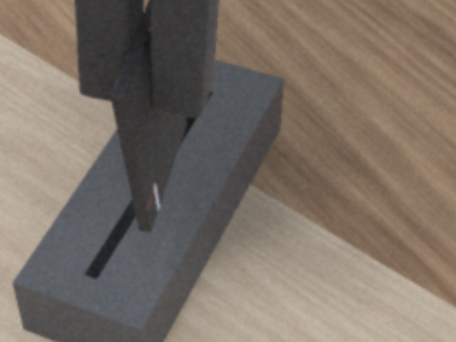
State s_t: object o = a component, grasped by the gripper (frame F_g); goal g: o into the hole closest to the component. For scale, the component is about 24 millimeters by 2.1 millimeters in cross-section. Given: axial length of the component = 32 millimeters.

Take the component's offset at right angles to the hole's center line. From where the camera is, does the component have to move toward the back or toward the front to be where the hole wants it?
back

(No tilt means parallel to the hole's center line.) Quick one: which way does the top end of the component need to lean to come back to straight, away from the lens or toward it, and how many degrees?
Away from the lens, 2.8°

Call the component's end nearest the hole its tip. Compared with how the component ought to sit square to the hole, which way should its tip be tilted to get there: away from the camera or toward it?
Toward it

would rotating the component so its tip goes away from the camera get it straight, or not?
no

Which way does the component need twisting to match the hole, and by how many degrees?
Clockwise, 9.7°

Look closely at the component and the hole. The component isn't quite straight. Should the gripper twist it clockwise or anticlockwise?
clockwise

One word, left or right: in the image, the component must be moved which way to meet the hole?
left

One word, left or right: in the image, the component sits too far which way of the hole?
right

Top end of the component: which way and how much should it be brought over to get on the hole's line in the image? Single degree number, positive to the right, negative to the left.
4.6°
